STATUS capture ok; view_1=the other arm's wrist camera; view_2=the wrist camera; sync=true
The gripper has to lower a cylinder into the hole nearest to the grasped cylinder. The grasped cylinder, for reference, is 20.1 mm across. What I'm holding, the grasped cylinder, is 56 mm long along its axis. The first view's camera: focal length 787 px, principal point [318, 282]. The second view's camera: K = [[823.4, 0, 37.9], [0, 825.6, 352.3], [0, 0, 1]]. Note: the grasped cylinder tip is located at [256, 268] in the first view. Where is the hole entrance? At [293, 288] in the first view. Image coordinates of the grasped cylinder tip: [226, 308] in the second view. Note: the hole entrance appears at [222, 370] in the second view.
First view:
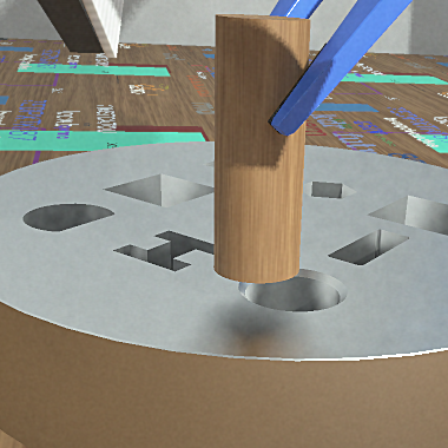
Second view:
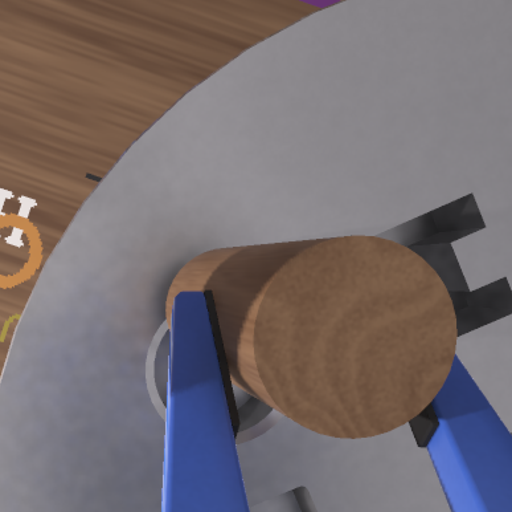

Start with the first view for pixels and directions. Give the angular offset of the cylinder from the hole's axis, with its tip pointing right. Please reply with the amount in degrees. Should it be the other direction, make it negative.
+1
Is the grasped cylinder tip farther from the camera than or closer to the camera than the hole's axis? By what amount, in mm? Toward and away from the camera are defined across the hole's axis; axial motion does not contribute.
closer, 7 mm
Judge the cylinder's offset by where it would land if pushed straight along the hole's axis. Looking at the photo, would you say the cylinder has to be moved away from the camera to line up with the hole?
Yes
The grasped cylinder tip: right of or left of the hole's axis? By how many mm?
left, 9 mm
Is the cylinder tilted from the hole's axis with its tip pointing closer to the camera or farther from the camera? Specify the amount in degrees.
closer, 2 degrees
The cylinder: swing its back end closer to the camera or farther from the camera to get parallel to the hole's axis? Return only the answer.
closer
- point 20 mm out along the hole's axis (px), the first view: [297, 211]
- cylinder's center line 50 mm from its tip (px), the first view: [262, 47]
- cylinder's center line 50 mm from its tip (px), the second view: [333, 333]
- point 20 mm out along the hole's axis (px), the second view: [245, 386]
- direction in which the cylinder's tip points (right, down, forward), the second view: [0.00, -0.10, 0.99]
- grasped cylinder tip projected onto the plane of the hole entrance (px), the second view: [217, 306]
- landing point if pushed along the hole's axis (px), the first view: [255, 297]
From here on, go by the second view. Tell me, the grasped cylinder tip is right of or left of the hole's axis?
left
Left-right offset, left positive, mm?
1 mm
